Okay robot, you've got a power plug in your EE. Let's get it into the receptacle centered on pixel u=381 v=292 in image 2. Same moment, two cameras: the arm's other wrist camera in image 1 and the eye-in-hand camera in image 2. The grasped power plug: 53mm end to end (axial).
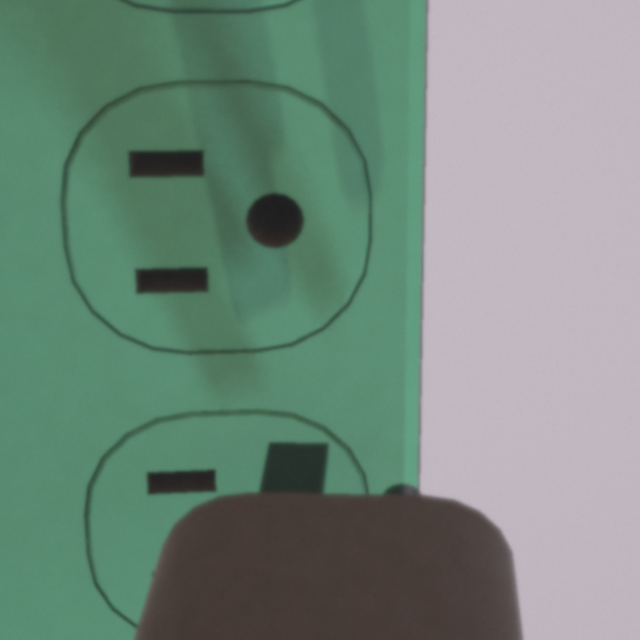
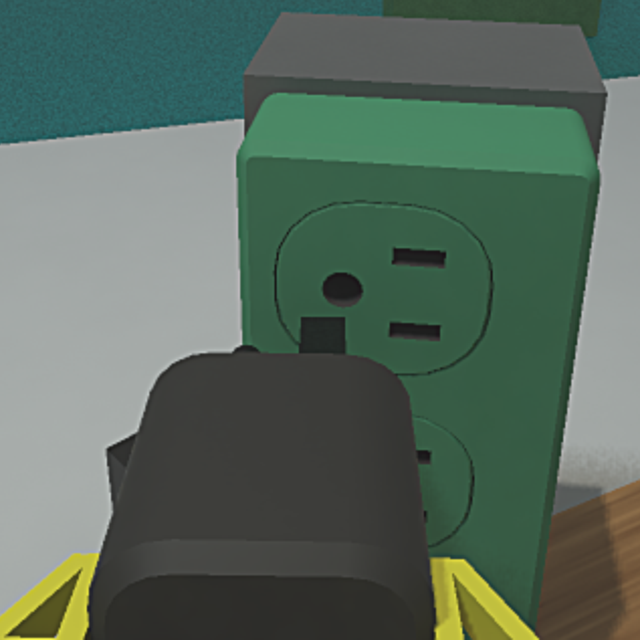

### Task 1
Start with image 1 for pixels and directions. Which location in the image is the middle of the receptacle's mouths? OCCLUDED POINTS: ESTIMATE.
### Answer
[229, 530]

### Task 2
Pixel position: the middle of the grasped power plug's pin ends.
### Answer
[347, 499]

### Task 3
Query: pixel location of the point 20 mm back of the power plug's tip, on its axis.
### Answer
[337, 617]

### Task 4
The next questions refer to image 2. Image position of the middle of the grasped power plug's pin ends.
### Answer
[287, 357]

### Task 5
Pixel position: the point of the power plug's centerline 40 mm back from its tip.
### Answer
[269, 563]

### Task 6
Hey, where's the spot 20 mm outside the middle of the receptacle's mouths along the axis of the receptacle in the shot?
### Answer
[370, 375]

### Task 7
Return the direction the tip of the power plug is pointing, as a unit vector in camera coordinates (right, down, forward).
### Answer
[0.00, -0.37, 0.93]

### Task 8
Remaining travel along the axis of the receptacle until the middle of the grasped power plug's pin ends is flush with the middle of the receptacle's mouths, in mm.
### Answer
7.5 mm

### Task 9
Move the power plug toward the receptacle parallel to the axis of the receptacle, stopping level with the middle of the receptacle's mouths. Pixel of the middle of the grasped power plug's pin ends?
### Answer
[295, 328]

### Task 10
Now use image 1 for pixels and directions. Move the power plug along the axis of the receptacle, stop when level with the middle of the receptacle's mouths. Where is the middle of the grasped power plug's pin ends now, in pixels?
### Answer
[343, 466]

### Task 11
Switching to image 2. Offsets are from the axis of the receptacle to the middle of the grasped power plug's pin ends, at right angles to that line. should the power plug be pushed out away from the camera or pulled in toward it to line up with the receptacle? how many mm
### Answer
pulled in toward the camera, 9.4 mm

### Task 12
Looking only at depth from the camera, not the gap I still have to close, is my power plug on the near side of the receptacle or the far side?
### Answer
It's on the far side.

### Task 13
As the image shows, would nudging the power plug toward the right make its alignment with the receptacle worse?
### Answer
No

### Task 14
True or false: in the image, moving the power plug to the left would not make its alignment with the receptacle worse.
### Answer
False

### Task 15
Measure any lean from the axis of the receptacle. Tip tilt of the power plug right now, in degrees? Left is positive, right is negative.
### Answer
+6°

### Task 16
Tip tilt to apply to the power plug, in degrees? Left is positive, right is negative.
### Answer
-6°

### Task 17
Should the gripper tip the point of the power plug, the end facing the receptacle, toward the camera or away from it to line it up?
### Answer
Toward the camera

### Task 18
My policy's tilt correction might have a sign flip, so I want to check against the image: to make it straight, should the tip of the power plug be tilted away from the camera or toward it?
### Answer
The tip should be tilted toward the camera.

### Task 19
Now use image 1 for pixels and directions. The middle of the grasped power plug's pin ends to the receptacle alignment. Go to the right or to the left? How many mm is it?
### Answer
left, 13.1 mm

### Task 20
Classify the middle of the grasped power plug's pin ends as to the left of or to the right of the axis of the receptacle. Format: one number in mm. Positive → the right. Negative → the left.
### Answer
13.1
